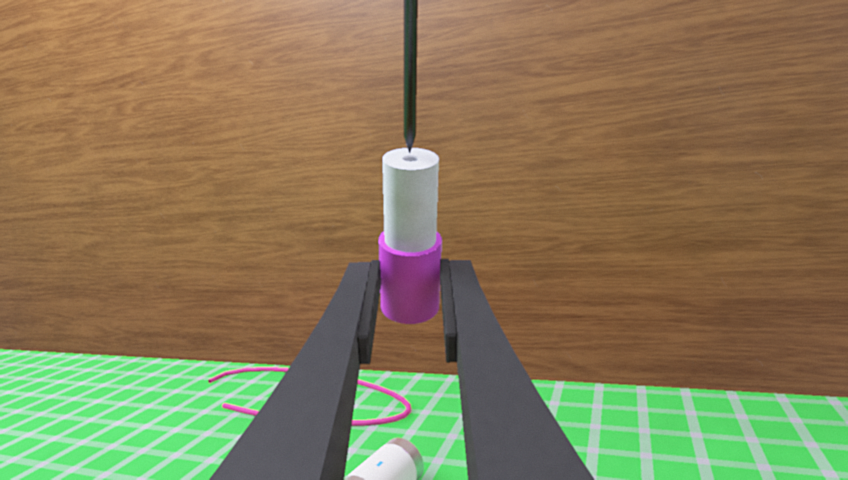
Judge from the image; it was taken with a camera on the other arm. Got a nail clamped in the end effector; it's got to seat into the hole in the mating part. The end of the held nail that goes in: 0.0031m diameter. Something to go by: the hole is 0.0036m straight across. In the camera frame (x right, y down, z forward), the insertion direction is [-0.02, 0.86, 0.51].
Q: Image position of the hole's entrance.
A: (410, 158)
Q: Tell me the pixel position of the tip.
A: (409, 153)
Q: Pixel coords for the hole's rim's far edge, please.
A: (410, 155)
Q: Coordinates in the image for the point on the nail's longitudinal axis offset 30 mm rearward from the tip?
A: (410, 23)
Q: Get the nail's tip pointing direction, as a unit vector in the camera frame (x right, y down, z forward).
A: [-0.02, 0.86, 0.51]
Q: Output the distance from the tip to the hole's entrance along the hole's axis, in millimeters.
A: 0 mm
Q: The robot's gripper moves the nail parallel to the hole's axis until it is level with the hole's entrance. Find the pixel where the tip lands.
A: (409, 154)
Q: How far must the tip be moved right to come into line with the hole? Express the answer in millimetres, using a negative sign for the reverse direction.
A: 0
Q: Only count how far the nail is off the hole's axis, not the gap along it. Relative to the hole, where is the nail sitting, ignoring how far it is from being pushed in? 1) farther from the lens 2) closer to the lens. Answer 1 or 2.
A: 1
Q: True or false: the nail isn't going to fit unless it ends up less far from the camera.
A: True
